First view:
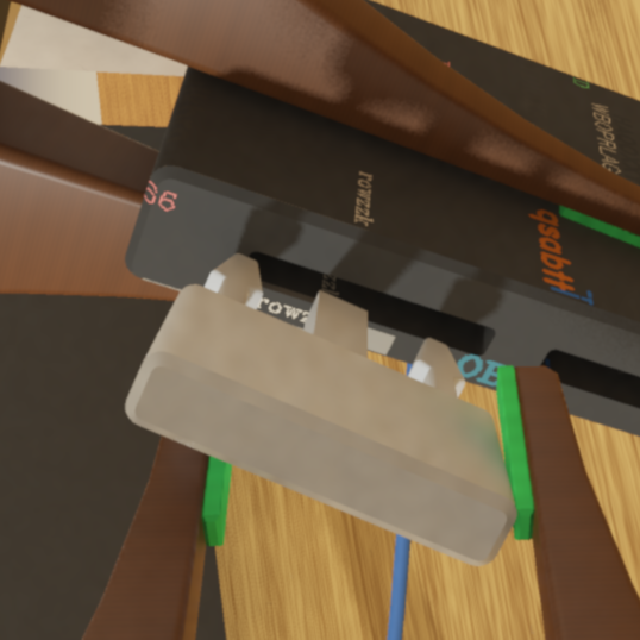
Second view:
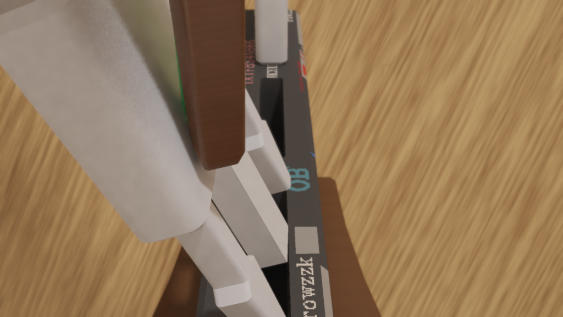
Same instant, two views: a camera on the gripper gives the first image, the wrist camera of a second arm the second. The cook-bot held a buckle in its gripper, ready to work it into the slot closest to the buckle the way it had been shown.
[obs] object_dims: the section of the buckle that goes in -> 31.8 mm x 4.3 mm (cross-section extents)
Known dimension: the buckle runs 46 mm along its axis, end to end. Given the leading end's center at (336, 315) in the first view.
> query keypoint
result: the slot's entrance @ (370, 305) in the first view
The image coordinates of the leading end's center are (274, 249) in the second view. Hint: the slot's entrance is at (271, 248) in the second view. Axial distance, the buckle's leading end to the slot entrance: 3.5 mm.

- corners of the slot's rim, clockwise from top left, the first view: (251, 249), (498, 330), (482, 358), (239, 279)
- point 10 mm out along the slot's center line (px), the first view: (366, 357)
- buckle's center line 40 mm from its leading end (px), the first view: (325, 439)
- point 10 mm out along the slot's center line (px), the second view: (271, 192)
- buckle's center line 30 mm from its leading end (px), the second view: (168, 70)
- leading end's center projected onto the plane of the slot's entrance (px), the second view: (274, 268)
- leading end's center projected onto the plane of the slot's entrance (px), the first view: (338, 297)
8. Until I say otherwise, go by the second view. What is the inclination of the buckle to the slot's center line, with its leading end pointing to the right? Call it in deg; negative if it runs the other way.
+22
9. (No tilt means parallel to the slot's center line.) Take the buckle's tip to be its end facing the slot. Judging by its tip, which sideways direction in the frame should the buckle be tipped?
Left
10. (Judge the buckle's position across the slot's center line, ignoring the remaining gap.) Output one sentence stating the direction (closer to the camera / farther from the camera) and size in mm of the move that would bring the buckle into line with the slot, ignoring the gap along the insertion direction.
Move it 4.1 mm farther from the camera.
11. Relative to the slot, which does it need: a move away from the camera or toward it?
away
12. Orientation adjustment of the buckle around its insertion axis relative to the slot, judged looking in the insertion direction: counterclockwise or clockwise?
counterclockwise
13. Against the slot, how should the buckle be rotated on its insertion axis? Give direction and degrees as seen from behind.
Anticlockwise 4°
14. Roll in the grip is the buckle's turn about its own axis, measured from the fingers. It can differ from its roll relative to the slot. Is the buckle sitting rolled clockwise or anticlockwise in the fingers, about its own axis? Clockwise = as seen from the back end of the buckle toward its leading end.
clockwise
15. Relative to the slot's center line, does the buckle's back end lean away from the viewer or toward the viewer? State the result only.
toward
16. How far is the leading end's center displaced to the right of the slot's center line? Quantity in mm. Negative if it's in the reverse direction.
+0.4
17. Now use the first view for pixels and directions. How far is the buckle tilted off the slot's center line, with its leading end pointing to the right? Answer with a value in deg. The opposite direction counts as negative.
-1
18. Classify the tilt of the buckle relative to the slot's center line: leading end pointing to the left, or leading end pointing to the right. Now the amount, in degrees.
left, 1°
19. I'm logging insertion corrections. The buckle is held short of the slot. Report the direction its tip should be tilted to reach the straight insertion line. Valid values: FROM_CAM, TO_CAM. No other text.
TO_CAM
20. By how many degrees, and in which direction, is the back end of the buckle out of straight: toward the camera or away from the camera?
22°, toward the camera
